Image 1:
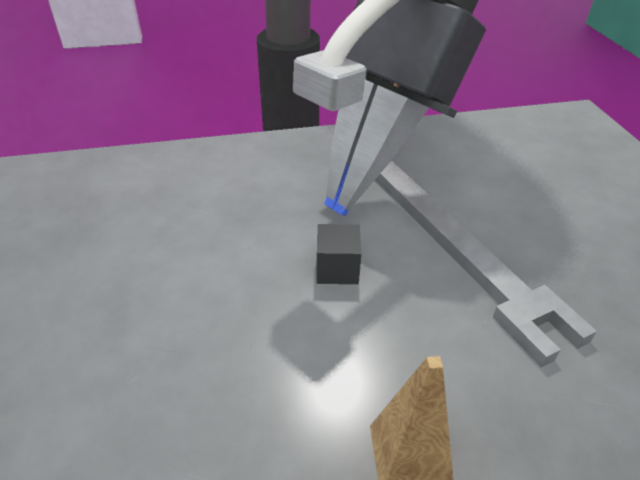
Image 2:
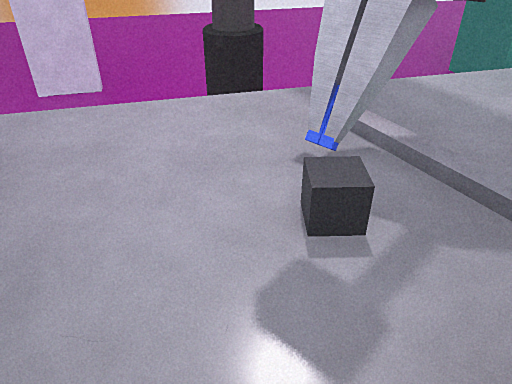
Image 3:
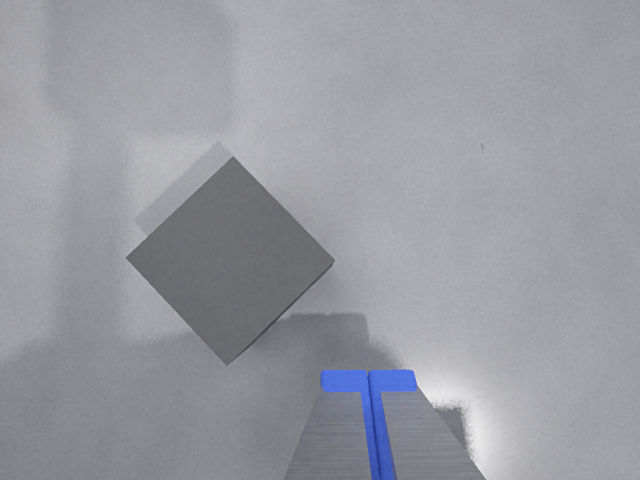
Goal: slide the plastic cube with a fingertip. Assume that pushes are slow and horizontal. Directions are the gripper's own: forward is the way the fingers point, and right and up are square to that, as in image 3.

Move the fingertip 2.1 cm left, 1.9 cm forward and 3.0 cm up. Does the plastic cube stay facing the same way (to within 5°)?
No

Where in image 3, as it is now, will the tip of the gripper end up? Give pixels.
(278, 231)

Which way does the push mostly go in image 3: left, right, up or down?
up

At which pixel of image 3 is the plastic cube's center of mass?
(242, 262)

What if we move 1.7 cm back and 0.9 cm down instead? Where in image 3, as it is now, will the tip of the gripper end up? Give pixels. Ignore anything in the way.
(372, 470)
